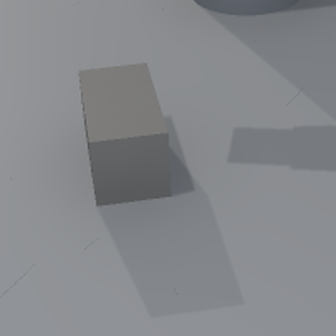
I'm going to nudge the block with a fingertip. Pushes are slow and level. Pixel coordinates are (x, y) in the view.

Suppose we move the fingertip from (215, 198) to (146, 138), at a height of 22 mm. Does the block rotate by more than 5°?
No
